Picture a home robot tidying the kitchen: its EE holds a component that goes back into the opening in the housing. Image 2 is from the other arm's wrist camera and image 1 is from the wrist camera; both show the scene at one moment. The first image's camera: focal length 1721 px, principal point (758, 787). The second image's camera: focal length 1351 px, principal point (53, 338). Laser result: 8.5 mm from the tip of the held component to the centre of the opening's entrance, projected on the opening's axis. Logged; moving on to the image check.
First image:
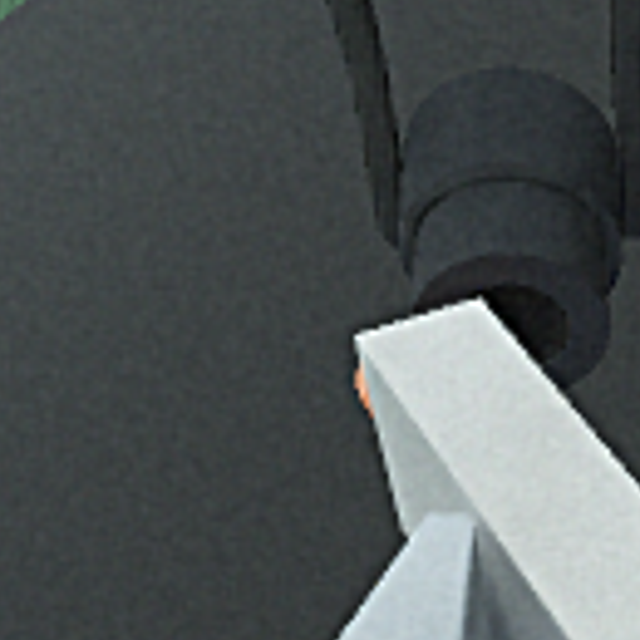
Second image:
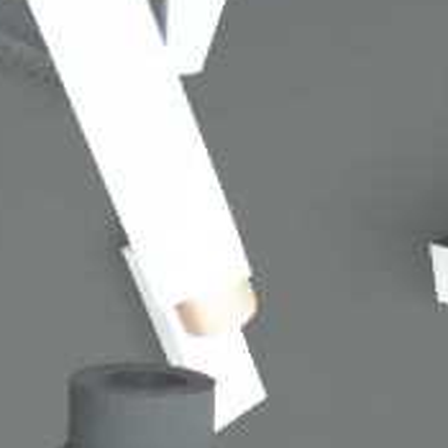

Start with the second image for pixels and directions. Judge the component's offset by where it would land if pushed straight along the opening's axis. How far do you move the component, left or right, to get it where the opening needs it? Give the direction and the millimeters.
8.9 mm left

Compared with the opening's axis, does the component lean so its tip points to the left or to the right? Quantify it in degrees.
22° right

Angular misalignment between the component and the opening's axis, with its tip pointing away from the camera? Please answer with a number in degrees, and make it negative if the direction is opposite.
18

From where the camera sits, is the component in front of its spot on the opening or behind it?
in front

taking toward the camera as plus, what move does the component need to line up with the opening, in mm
-3.1 mm
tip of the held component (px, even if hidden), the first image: (407, 373)
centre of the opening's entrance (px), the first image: (511, 329)
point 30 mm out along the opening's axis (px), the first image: (511, 590)
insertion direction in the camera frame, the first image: [-0.07, -0.86, 0.51]
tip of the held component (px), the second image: (220, 317)
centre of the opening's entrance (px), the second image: (143, 378)
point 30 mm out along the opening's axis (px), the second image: (152, 131)
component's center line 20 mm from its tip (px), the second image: (160, 169)
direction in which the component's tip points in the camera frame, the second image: [0.39, 0.83, 0.41]
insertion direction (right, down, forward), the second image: [-0.02, 0.98, 0.20]
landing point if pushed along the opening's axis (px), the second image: (216, 387)
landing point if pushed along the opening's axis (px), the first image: (410, 303)
